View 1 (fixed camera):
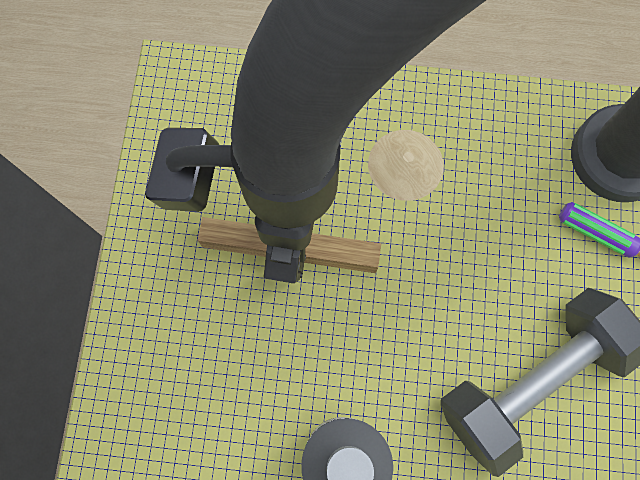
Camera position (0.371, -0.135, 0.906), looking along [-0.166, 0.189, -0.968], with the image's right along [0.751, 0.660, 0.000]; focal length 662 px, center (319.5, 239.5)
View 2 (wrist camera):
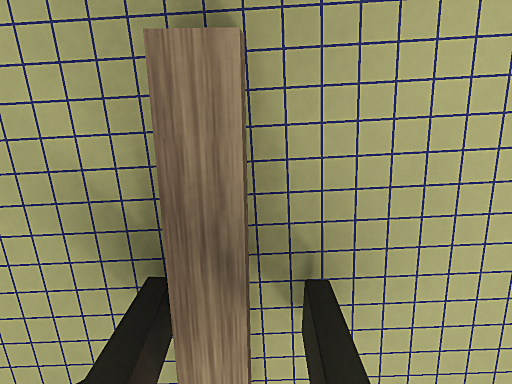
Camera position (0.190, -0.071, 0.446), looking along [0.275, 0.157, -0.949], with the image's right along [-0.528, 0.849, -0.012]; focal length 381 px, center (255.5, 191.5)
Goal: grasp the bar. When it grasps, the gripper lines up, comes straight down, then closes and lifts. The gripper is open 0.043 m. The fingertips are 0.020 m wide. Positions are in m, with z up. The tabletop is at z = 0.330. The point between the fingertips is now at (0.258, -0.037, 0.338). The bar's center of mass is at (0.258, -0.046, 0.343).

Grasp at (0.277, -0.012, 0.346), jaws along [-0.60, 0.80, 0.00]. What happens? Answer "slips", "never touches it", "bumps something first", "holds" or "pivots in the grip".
bumps something first
